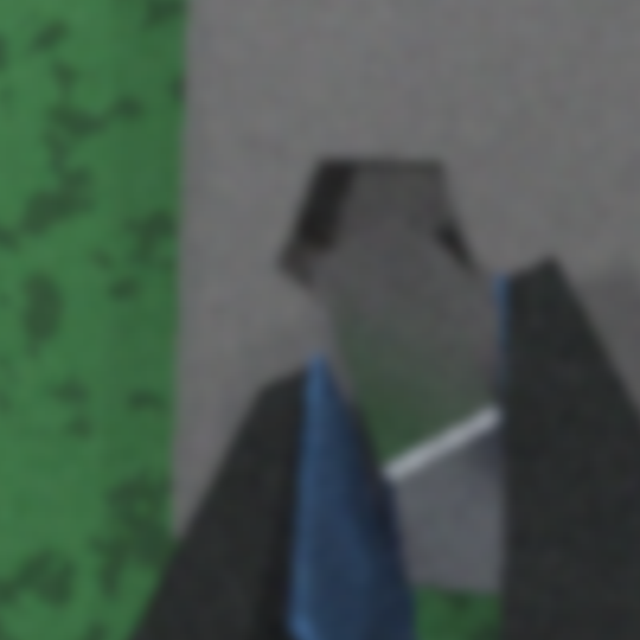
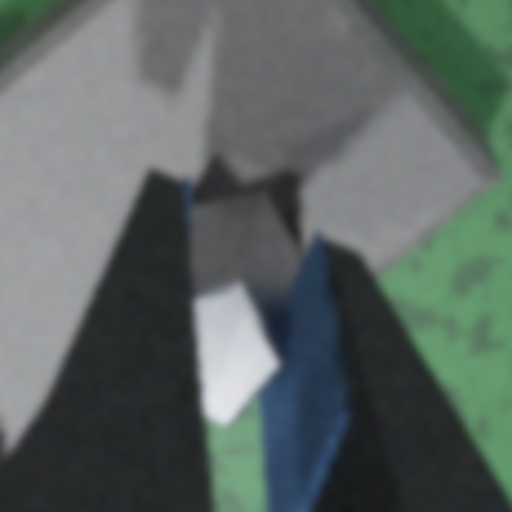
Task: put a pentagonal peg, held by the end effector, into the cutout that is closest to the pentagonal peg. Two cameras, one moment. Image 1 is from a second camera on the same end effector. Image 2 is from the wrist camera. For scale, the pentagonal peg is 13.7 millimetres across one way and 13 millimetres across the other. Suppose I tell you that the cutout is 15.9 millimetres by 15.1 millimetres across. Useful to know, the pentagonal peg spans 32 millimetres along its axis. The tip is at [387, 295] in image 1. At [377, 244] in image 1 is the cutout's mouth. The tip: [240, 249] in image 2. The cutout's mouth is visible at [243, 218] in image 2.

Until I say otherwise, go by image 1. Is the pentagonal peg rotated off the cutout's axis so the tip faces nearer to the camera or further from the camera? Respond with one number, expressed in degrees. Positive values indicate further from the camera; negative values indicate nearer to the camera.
-1
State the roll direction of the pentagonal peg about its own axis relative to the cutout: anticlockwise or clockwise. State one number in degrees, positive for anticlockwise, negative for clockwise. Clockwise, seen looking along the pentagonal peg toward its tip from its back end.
27
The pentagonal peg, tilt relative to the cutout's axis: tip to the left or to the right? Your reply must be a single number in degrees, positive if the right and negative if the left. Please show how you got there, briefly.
Tip at [387, 295]
30 mm back along its center line: [470, 495]
If it were straight, that would be at [402, 492]
The difference has a component of 67.4 px to the right
At about 14.78 px/mm, that's 67.4 / 14.78 = 4.6 mm
Its back end leans asin(4.6 / 30) = 9° that way, so its tip points to the left
So: -9
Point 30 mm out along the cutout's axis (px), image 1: [389, 424]
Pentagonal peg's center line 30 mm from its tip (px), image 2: [212, 345]
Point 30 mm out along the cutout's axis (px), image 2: [244, 343]
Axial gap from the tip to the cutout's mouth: 9.2 mm
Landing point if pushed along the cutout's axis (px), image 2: [240, 215]
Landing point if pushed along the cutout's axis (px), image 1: [384, 244]
